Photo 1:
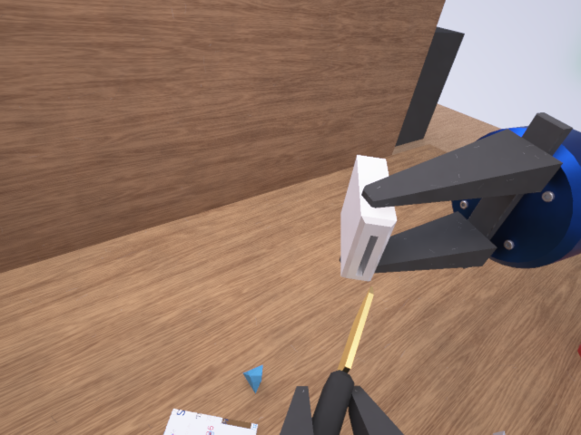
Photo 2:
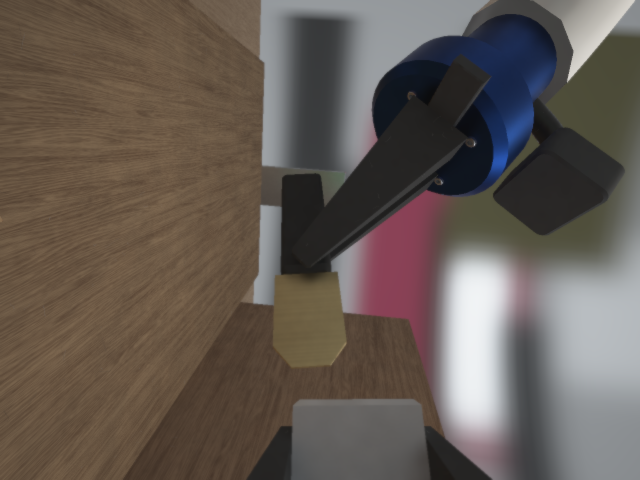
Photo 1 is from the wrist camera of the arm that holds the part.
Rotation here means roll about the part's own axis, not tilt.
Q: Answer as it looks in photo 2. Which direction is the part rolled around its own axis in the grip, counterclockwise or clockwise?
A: Counterclockwise
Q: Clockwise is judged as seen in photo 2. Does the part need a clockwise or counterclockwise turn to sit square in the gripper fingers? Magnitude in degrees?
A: 8° clockwise
